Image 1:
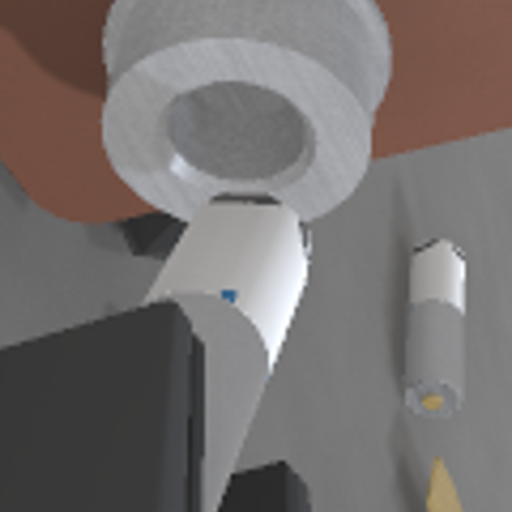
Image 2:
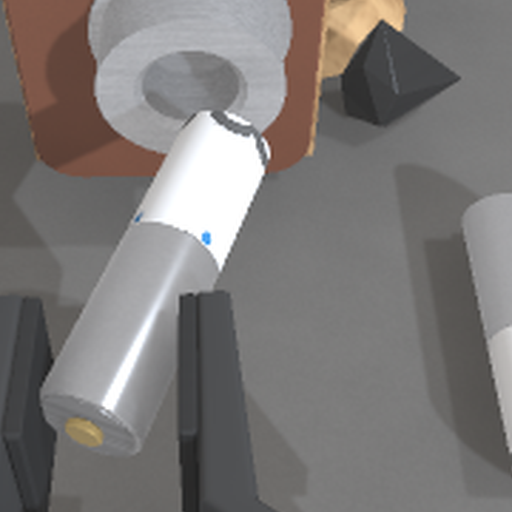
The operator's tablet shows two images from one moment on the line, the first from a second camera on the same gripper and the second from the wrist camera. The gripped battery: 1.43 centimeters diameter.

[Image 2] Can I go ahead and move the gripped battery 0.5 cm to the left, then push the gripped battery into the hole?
No. Swing the gripped battery's back end 22° to the right, pivoting on its tip. Then make that move, and push it straight in.

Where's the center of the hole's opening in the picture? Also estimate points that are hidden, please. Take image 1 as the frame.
(235, 141)

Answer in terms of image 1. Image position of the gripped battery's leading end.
(249, 246)

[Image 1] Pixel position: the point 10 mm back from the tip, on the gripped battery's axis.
(228, 290)

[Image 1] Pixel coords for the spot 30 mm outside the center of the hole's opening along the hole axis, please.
(207, 352)

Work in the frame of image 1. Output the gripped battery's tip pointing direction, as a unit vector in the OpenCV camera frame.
[0.22, -0.39, 0.89]

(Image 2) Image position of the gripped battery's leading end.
(226, 142)

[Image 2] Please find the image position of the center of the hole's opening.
(190, 93)

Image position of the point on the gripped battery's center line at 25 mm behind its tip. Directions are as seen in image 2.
(164, 268)

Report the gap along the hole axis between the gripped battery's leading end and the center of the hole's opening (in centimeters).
1.2

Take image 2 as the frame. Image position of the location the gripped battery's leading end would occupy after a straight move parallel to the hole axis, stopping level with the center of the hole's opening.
(224, 90)

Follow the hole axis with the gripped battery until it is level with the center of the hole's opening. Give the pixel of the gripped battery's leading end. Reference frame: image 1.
(258, 171)
